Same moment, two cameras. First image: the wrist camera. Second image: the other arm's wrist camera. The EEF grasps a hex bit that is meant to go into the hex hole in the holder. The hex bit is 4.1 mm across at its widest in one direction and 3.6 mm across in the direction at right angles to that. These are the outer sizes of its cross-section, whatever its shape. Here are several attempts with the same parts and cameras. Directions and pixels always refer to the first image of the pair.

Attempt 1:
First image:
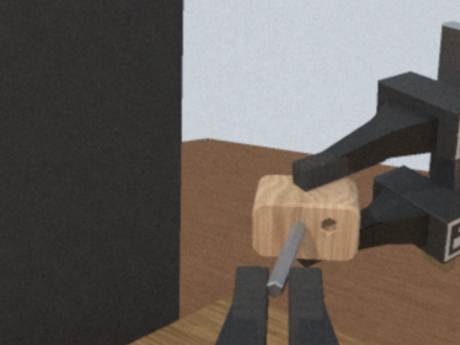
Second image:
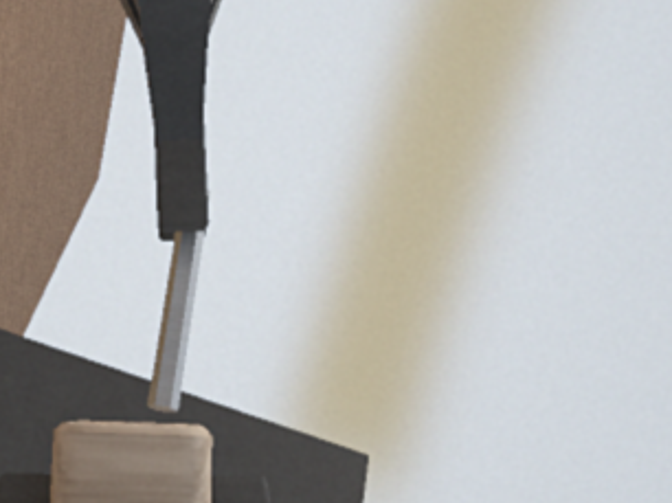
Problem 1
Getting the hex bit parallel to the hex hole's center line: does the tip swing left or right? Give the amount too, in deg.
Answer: left, 7.7°
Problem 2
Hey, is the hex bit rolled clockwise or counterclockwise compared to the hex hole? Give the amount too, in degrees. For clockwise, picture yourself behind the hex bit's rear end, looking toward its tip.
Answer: 0.0°
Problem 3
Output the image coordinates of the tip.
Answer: (299, 226)
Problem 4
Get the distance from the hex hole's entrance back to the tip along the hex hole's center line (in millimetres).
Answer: 1.9 mm

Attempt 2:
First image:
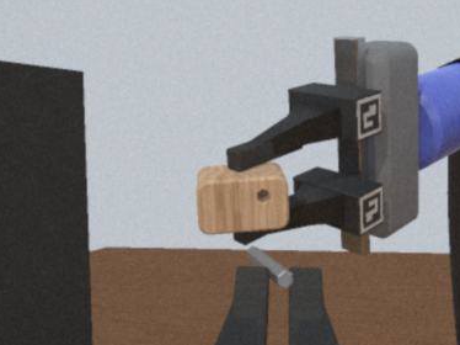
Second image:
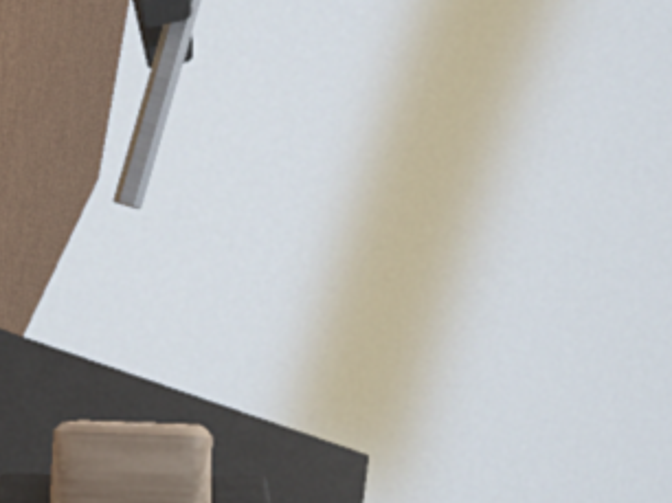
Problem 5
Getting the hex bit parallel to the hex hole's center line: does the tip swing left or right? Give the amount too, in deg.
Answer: right, 11.7°
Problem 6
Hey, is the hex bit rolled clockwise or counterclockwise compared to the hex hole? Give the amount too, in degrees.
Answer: counterclockwise, 1.7°
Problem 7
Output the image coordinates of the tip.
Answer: (252, 252)
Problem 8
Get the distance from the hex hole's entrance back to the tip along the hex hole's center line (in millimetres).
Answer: 28.8 mm

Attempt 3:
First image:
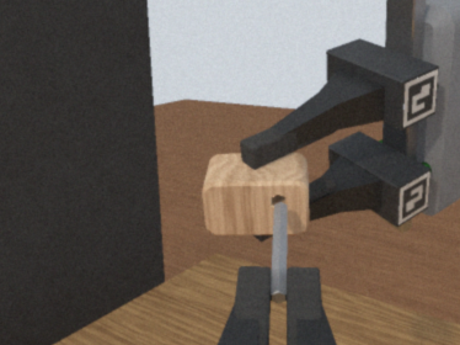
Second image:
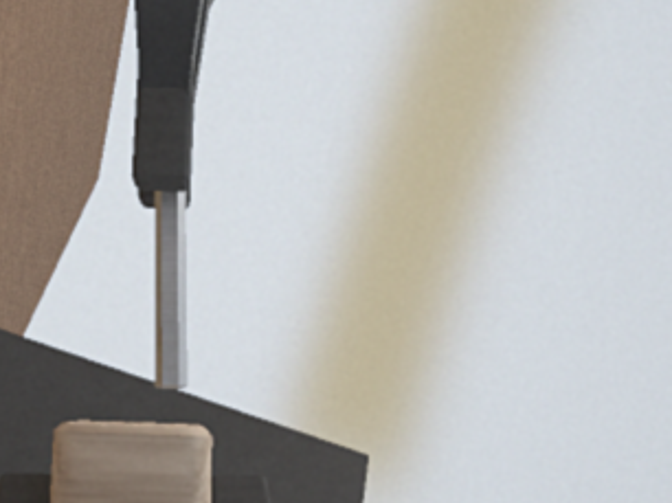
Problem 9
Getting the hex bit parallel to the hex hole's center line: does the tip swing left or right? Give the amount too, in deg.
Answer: left, 0.1°
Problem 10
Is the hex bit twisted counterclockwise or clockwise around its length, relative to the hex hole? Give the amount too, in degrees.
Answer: clockwise, 2.0°
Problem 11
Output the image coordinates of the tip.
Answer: (280, 207)
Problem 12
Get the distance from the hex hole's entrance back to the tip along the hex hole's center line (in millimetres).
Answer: 4.5 mm

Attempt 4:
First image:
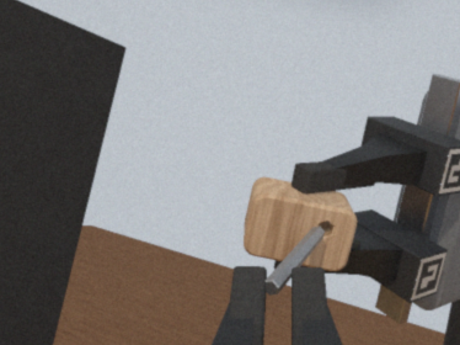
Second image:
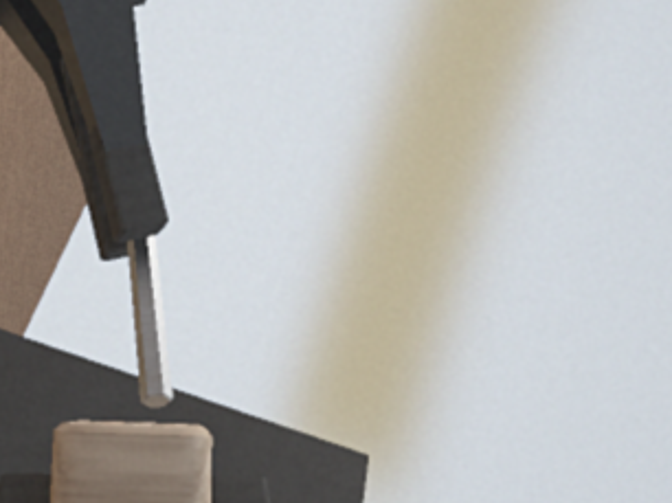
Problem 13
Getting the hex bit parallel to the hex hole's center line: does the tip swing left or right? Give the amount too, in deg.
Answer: left, 25.3°
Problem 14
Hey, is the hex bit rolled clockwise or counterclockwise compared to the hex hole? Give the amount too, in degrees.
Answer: clockwise, 1.5°
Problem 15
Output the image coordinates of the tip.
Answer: (318, 232)
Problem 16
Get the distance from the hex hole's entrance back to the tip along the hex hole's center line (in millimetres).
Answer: 2.8 mm

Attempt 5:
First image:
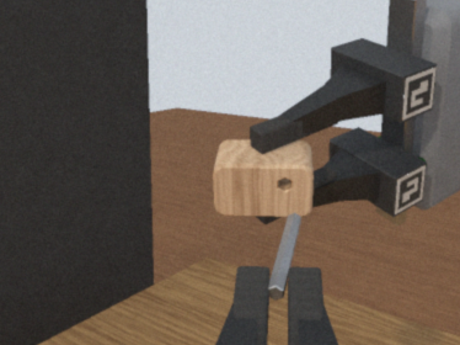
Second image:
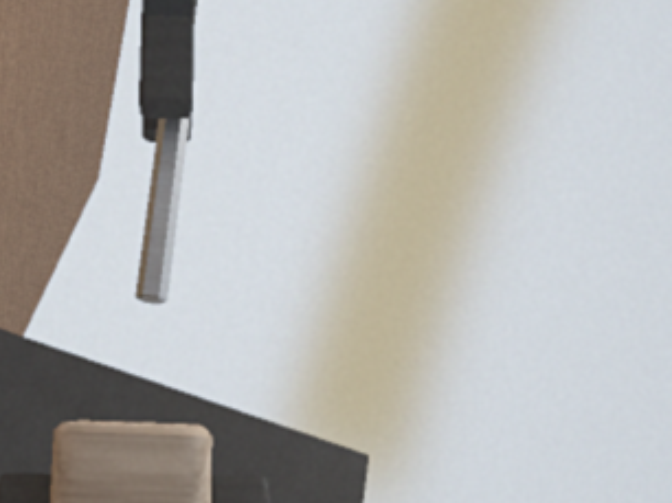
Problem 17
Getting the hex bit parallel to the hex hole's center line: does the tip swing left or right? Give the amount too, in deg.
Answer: left, 8.3°
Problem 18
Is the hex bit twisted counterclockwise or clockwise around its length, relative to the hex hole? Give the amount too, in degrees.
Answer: 0.0°
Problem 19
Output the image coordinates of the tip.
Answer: (294, 218)
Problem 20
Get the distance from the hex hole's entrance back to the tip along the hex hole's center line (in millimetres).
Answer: 15.0 mm
